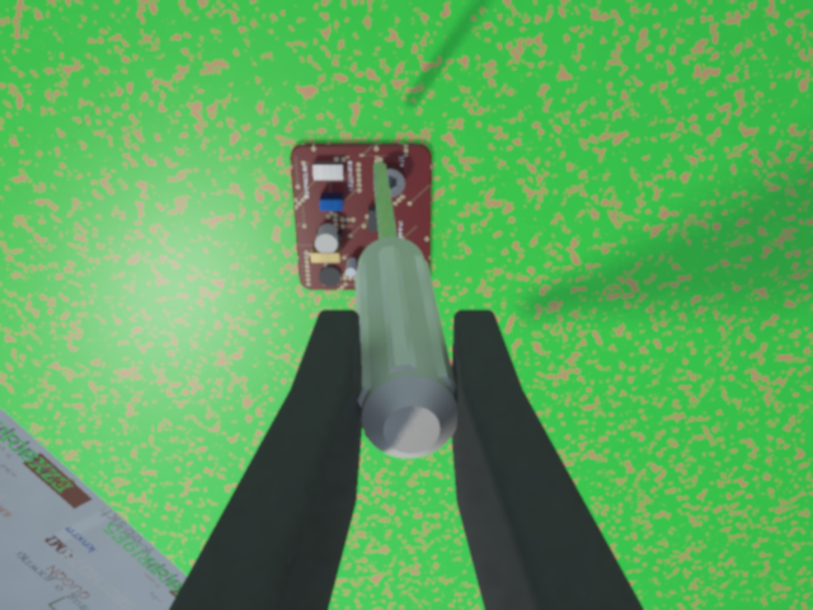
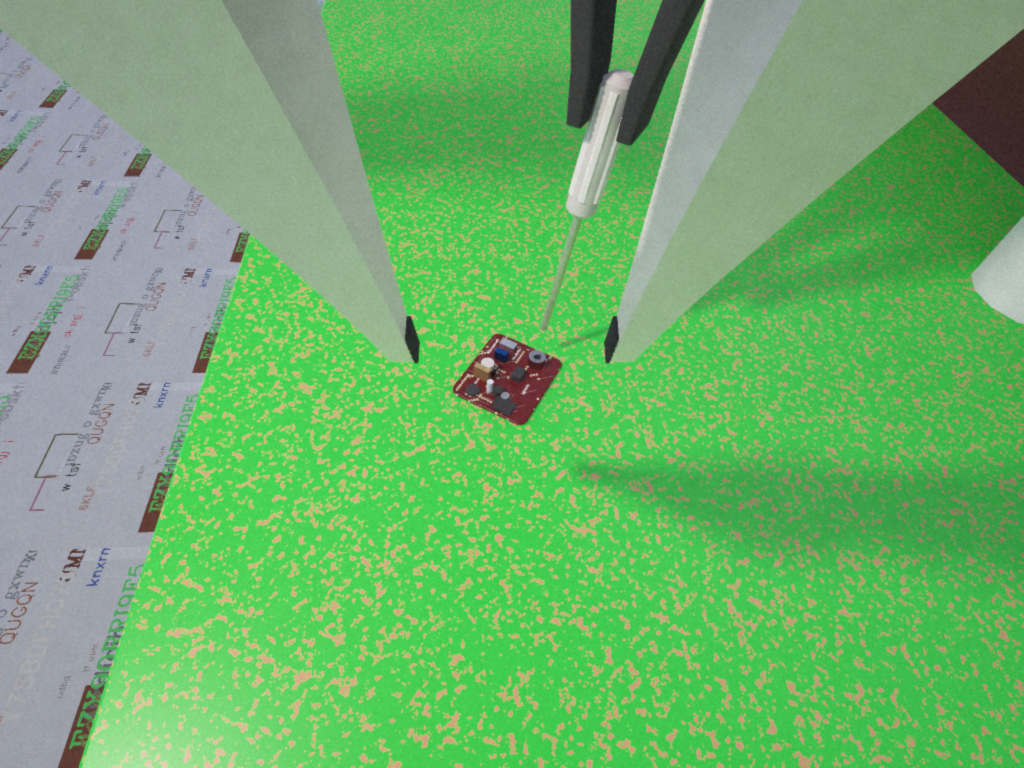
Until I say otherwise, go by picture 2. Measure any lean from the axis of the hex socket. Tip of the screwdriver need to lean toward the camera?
No
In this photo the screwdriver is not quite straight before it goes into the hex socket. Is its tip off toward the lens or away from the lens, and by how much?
Toward the lens, 4°
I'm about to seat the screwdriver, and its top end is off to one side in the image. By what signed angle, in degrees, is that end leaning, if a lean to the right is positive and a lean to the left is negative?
5°
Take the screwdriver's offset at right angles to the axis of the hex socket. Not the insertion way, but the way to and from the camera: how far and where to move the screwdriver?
10.0 mm closer to the camera
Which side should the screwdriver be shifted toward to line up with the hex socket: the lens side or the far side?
the lens side
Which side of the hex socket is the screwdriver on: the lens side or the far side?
the far side
